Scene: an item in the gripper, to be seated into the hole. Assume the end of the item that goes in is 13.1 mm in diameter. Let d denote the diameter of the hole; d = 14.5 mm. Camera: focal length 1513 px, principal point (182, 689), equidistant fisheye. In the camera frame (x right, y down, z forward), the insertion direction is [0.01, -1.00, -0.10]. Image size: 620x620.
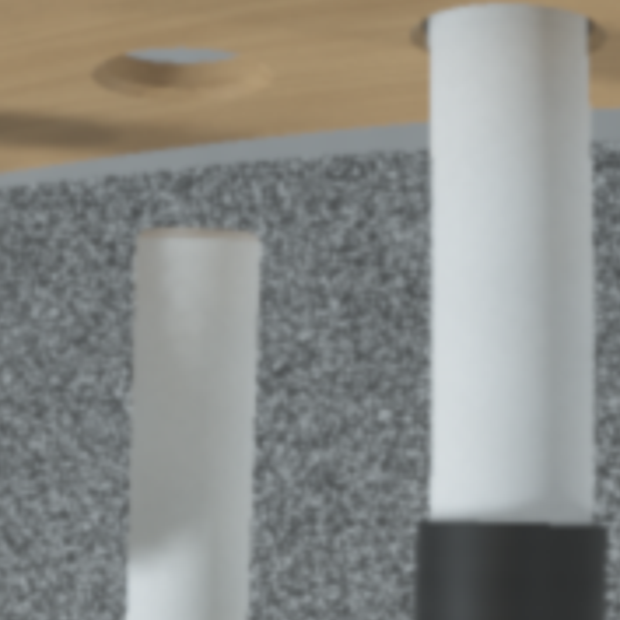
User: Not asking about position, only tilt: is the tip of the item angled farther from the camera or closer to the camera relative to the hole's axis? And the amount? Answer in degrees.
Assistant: Closer, 8.0°
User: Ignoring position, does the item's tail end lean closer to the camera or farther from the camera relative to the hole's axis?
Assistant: Farther
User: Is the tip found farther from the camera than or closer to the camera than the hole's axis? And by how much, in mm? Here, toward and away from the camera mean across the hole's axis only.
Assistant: Farther, 23.6 mm
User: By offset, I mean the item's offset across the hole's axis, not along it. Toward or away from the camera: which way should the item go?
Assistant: Toward the camera
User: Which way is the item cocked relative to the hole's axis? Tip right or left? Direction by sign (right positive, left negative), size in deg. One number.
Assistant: 1.0
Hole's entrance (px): (182, 76)
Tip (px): (198, 232)
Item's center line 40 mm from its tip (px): (187, 603)
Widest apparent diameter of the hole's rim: 158 px
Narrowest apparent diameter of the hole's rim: 46 px
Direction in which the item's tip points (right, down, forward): [0.03, -0.97, -0.24]
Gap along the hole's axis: 10.0 mm
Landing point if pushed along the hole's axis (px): (199, 142)
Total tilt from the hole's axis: 8.0°
